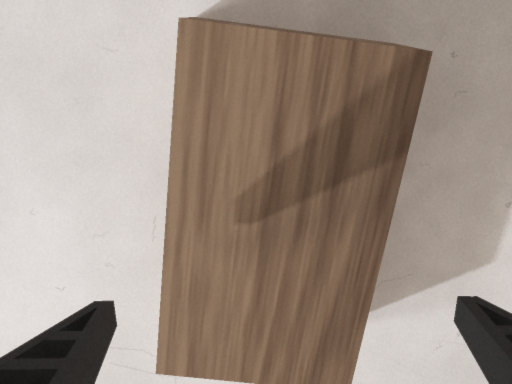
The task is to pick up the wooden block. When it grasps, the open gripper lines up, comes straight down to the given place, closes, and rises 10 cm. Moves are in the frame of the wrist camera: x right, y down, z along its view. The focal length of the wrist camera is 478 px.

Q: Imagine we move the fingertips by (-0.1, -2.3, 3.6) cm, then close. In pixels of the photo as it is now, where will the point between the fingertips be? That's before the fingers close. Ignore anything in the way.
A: (273, 205)

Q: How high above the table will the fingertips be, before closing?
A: 1.0 cm

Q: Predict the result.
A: It's held firmly, and lifts cleanly.

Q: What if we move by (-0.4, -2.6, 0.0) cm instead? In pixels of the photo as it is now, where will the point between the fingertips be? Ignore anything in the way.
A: (267, 200)
